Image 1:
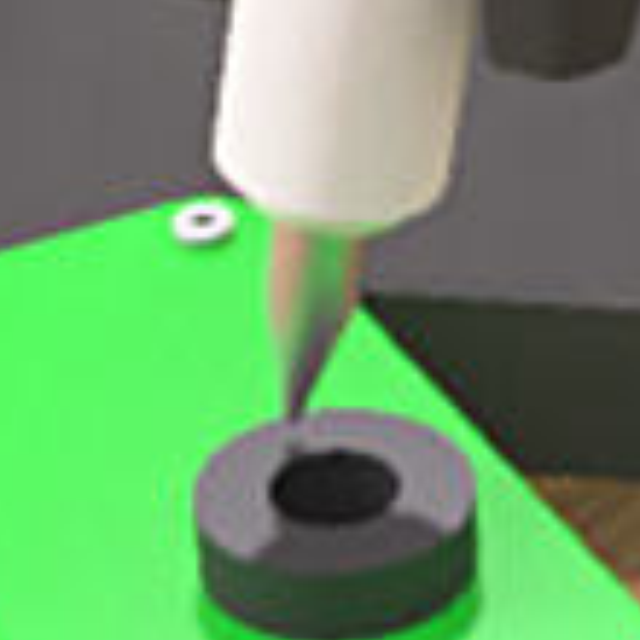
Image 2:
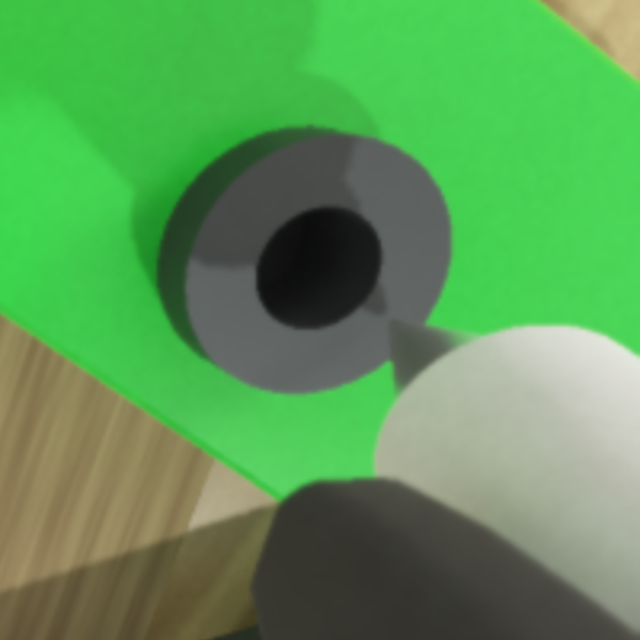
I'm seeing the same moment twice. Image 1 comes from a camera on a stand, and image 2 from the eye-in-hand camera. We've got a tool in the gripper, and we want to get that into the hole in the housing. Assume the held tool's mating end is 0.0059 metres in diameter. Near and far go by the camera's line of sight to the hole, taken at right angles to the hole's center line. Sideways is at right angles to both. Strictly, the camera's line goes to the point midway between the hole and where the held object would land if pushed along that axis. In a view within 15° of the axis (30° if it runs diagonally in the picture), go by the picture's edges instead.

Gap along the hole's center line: 1 mm
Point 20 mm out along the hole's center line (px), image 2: (503, 344)
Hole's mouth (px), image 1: (334, 487)
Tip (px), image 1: (291, 420)
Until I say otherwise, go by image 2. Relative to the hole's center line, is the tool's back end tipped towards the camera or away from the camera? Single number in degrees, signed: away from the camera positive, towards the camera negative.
-4.6
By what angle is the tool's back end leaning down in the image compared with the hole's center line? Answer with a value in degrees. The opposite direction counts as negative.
10.1
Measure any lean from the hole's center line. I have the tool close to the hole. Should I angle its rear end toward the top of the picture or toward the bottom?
Top
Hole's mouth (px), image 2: (318, 269)
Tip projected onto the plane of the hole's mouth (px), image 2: (386, 320)
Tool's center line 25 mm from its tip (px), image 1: (347, 56)
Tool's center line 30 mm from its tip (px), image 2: (624, 557)
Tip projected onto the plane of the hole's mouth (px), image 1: (292, 436)
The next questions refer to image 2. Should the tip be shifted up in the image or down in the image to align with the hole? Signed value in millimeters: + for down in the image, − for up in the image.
-1
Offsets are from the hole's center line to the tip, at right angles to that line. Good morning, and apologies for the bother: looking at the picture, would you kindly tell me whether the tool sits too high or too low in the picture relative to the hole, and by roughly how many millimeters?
Too low, by 1 mm
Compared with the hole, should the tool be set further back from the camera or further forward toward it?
Further forward
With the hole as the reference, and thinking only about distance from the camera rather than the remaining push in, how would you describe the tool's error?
Further from the camera than the target
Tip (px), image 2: (395, 324)
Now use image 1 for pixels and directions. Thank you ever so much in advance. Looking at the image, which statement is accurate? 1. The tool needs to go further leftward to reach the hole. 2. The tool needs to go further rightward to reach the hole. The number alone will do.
2
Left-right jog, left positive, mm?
-2 mm
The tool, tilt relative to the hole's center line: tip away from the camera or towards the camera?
Towards
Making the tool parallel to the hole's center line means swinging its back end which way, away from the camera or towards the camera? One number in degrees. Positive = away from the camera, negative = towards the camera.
-2.0
